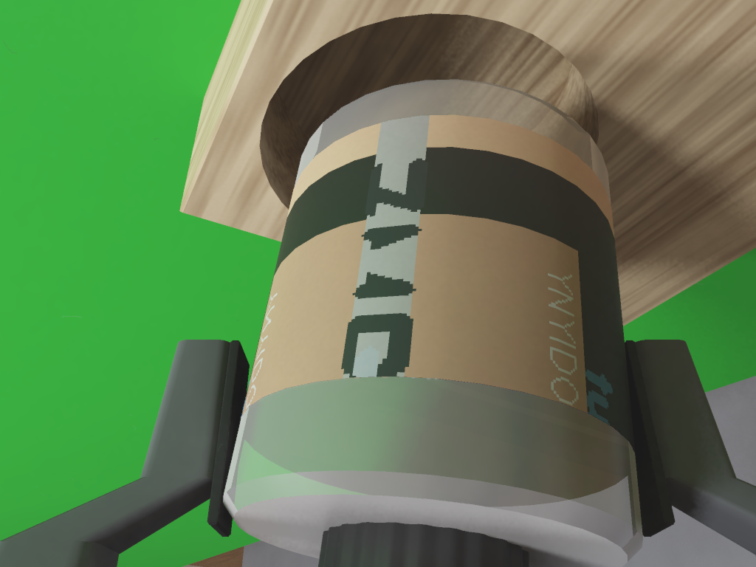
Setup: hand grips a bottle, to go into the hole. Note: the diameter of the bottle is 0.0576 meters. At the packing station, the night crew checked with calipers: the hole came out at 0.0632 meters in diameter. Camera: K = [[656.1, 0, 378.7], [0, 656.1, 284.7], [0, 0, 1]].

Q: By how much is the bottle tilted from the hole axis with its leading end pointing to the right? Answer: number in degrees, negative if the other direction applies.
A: 6
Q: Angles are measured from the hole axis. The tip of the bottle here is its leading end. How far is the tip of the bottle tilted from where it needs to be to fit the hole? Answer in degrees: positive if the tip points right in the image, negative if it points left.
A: +6°
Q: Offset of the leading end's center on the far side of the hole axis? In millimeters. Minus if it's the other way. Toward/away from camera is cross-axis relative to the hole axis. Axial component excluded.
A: 4
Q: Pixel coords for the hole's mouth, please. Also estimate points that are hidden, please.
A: [427, 161]
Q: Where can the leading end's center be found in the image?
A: [449, 191]
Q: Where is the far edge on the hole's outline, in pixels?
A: [435, 257]
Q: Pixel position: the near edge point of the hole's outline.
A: [414, 15]
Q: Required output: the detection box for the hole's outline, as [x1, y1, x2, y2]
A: [260, 14, 597, 257]
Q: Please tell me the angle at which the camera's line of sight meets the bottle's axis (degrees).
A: 50°
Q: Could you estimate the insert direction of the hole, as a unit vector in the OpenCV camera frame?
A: [0.00, -0.84, 0.55]
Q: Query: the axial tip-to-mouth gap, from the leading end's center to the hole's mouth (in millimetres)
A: 4 mm
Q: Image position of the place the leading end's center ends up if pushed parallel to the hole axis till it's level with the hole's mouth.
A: [447, 174]
